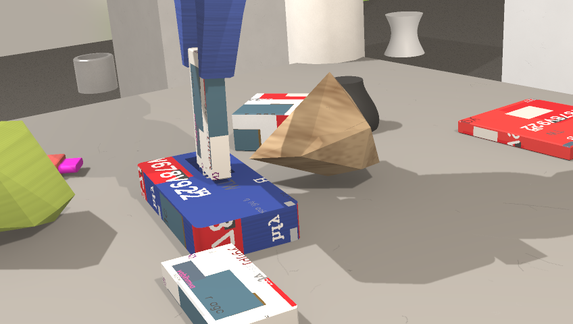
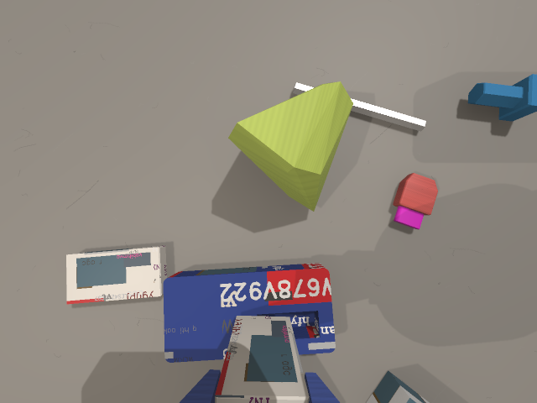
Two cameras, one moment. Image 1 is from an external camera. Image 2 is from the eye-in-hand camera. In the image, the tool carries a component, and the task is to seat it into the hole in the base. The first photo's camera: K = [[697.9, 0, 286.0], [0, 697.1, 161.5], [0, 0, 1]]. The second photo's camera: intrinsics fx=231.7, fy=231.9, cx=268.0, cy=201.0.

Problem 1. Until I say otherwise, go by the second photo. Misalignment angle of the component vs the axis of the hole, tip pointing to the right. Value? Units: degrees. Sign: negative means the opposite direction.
-1.1
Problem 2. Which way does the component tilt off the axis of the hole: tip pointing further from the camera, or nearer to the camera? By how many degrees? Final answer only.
nearer, 2.1°
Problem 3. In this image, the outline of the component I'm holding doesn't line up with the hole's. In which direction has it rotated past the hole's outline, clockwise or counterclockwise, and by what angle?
Clockwise, 5.3°.
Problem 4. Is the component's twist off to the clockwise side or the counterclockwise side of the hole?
clockwise
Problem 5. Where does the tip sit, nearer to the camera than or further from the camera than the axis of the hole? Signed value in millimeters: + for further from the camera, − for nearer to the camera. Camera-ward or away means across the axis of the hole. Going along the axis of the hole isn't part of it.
-2.5
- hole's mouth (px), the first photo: (209, 165)
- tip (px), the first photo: (213, 170)
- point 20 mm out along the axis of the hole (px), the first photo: (204, 124)
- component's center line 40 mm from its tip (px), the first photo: (207, 83)
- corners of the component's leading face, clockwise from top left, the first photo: (198, 164), (214, 161), (229, 178), (213, 180)
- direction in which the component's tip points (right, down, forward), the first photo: [0.04, 0.95, 0.30]
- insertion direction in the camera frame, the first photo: [0.06, 0.94, 0.33]
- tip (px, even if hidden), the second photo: (262, 324)
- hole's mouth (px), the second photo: (288, 325)
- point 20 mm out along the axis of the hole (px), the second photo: (292, 346)
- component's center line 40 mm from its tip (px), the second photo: (262, 378)
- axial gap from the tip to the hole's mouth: 1.8 mm
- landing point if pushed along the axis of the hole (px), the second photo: (263, 322)
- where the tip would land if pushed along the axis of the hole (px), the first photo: (214, 174)
